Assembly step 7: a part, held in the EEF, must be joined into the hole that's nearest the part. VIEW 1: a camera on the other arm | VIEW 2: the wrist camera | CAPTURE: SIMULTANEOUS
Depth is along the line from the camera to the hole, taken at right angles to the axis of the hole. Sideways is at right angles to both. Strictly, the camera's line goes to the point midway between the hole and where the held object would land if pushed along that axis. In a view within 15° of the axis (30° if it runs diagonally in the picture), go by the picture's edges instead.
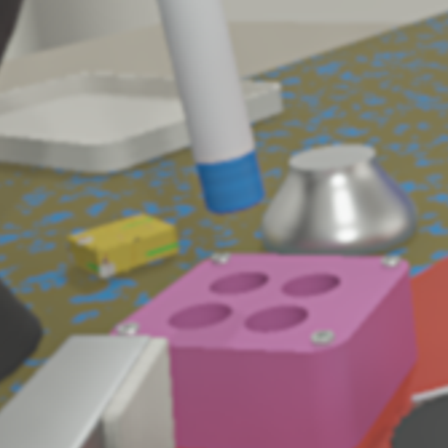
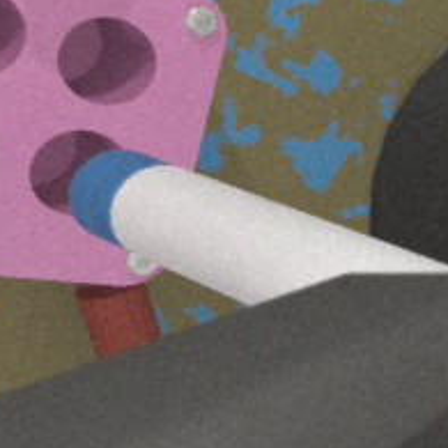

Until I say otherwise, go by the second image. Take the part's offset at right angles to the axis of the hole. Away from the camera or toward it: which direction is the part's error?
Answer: Toward the camera.

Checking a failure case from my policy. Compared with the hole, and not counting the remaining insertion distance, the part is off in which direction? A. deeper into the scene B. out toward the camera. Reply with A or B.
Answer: B

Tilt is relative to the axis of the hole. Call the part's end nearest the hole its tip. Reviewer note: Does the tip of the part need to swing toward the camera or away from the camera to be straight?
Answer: The tip needs to swing 5° away from the camera.

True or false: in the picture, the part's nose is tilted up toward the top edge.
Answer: False

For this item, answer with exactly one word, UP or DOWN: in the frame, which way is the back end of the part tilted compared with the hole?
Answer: UP

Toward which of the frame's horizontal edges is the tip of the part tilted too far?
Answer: Toward the bottom edge
